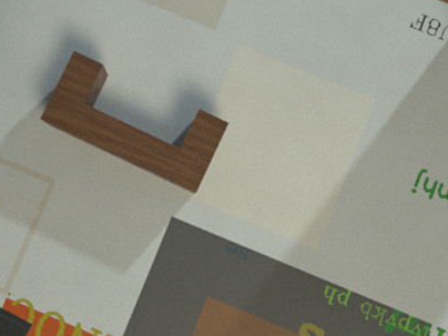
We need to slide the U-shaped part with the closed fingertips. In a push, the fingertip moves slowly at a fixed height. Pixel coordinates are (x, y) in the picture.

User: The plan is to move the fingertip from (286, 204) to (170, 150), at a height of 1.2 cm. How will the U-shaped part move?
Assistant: It slides along with almost no turn.
